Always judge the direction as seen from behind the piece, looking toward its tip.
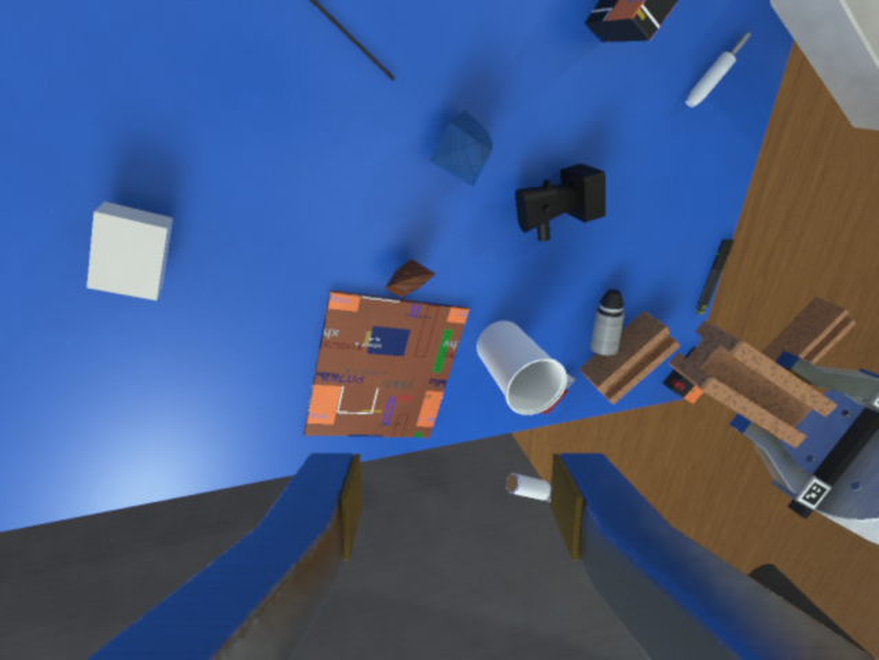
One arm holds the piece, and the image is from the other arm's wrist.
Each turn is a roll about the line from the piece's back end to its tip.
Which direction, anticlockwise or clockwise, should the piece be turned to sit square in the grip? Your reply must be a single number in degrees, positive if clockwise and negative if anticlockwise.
7

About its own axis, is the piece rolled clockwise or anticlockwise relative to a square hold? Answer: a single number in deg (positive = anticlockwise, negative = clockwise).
7
